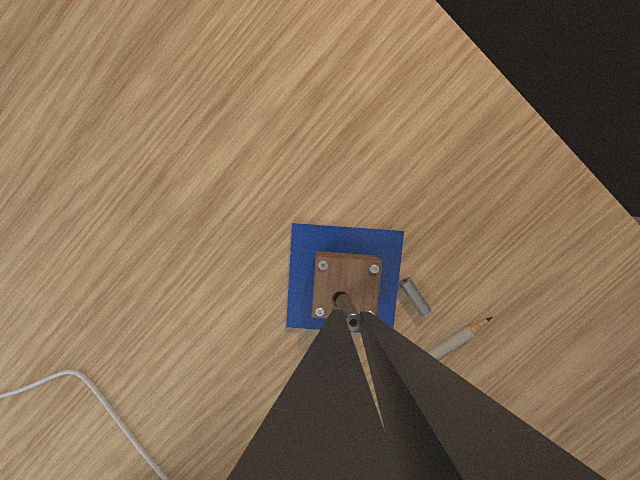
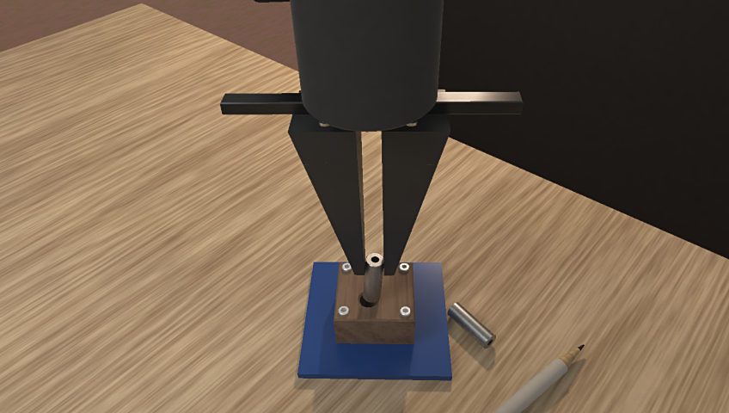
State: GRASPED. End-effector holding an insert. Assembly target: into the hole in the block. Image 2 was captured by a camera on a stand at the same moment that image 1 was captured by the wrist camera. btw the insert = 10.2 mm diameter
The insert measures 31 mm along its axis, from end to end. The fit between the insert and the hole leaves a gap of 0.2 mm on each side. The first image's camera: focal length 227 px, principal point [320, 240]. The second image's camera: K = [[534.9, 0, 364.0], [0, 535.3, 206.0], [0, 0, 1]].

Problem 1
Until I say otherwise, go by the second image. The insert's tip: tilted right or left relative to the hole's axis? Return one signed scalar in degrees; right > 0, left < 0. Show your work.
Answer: Tip at [371, 295]
30 mm back along its center line: [375, 260]
If it were straight, that would be at [370, 260]
The difference has a component of 4.7 px right
At about 1.84 px/mm, that's 4.7 / 1.84 = 2.6 mm
Its rear end leans asin(2.6 / 30) = 5° that way, so its tip points left
So: -5

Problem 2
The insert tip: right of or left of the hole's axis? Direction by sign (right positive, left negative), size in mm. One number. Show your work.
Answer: Tip at [371, 295], hole at [368, 299]
Gap along the axis ≈ 3.1 mm
Pushed straight in, it lands at [371, 298]
Its miss has a component of 3.2 px right
Scale that way ≈ 1.71 px/mm
Offset = 3.2 / 1.71 = 1.9 mm
So: 1.9

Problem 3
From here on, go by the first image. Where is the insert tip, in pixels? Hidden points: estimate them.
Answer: [343, 301]

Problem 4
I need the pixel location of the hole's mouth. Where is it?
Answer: [340, 299]

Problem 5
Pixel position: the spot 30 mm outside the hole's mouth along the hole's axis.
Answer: [344, 319]

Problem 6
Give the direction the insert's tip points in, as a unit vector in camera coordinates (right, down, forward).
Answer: [-0.07, -0.12, 0.99]

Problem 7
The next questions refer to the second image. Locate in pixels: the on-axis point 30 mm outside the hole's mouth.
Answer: [367, 264]

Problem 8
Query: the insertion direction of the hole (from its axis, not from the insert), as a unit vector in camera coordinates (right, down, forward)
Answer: [0.03, 0.74, 0.67]

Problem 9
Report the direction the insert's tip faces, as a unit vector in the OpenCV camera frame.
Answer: [-0.05, 0.74, 0.67]

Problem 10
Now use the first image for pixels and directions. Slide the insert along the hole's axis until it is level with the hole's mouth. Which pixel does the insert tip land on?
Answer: [343, 299]
